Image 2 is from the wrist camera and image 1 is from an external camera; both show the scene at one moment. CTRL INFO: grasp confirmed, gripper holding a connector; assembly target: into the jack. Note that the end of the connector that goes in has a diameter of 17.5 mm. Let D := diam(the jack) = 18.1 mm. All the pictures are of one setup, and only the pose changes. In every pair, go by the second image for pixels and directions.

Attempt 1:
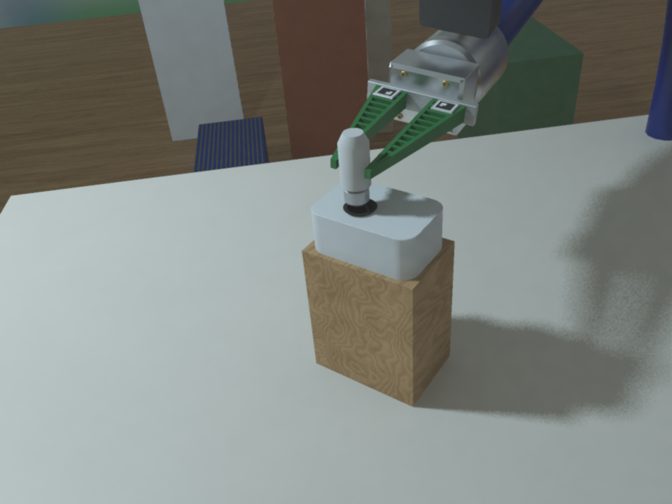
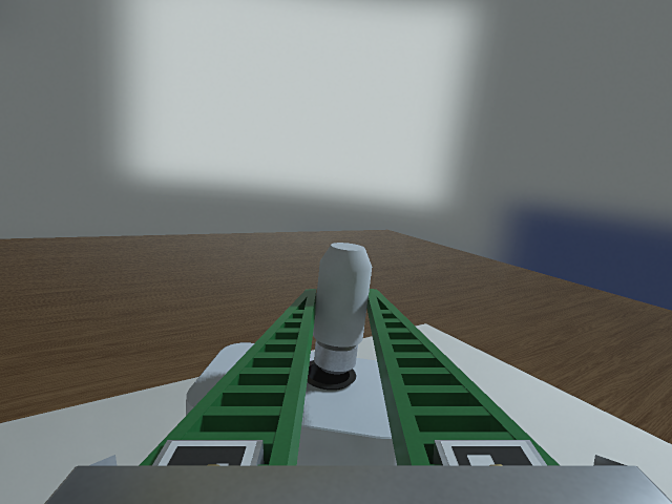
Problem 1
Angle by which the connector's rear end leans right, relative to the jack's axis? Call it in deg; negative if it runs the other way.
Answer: 0.0
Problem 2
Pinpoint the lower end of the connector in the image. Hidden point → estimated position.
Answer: x=334, y=366
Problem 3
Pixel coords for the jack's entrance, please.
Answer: x=328, y=372

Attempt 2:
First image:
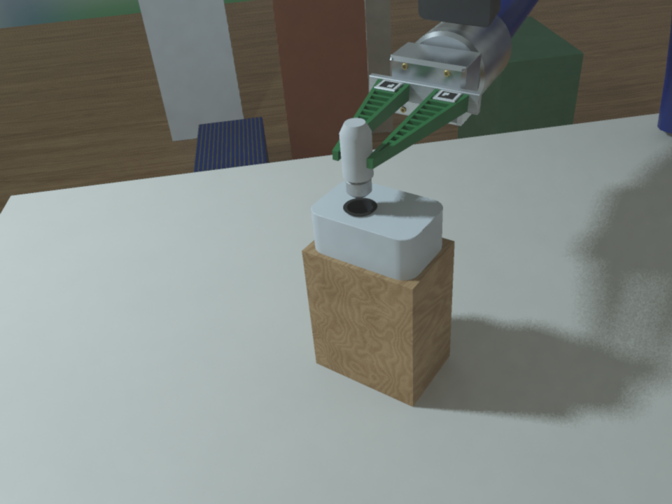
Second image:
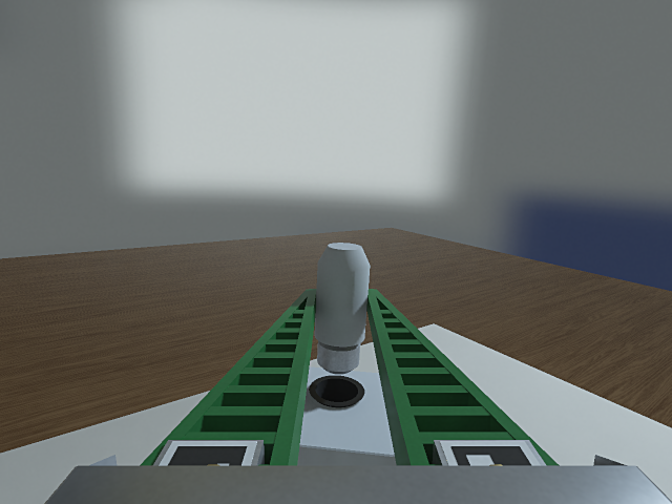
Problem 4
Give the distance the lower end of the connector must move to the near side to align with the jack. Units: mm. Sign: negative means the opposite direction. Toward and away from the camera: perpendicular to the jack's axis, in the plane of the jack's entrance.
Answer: 0
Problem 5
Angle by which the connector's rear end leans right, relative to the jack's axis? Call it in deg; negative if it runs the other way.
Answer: 0.2
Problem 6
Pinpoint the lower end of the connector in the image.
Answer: x=337, y=366
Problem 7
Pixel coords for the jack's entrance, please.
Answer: x=336, y=389

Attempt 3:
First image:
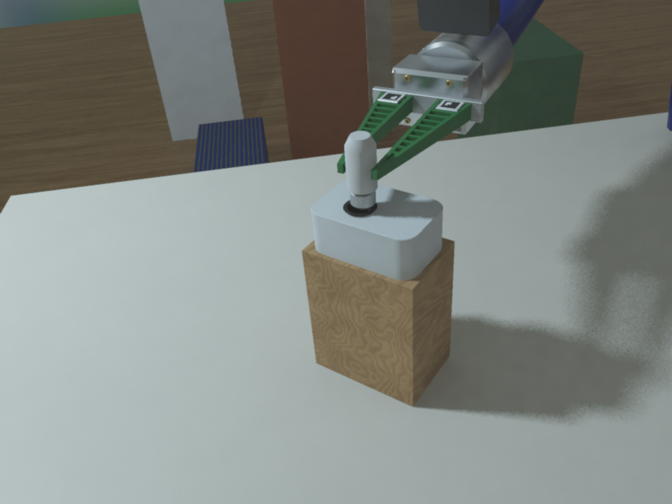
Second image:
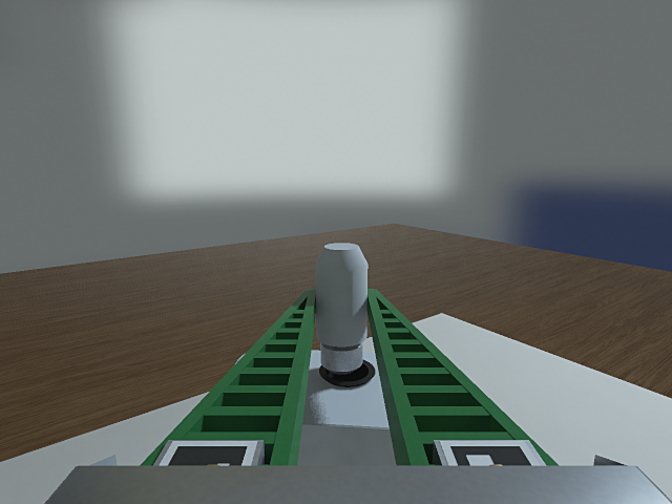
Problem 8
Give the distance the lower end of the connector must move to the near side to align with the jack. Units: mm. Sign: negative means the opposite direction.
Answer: 0
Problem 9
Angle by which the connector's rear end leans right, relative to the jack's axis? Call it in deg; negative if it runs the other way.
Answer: -0.2
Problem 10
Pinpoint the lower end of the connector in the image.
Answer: x=341, y=366
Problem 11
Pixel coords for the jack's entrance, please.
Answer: x=347, y=370
